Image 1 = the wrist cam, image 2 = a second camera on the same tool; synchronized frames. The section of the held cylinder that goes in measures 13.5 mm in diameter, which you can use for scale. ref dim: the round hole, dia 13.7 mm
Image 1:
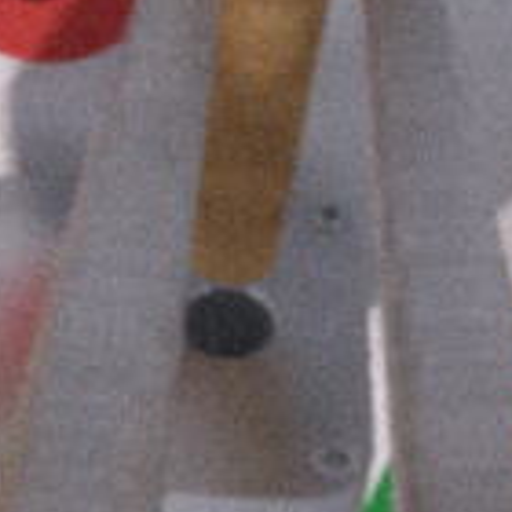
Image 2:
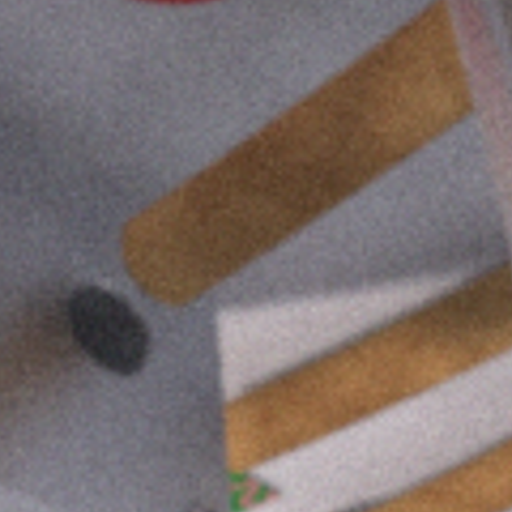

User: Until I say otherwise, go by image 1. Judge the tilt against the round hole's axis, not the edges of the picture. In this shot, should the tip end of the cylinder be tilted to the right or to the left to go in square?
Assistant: It should be tilted to the right.

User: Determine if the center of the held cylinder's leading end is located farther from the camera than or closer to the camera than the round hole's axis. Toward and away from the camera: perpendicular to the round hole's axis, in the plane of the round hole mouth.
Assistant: farther

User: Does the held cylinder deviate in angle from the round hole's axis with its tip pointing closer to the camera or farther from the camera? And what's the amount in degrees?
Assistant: 4° closer

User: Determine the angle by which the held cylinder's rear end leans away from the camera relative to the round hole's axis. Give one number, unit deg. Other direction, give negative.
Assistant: +4
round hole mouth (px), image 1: [227, 320]
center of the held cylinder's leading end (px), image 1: [228, 261]
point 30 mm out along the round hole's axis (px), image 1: [229, 175]
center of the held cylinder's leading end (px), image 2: [146, 269]
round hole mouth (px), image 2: [110, 327]
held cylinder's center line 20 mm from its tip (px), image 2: [264, 190]
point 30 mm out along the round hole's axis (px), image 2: [273, 212]
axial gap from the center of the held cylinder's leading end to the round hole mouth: 7.4 mm
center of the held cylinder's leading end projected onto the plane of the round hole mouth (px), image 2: [109, 295]
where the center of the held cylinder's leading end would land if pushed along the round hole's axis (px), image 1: [228, 293]

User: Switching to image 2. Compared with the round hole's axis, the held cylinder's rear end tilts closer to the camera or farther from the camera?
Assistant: farther

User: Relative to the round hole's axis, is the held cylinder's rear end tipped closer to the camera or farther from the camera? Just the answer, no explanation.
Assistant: farther
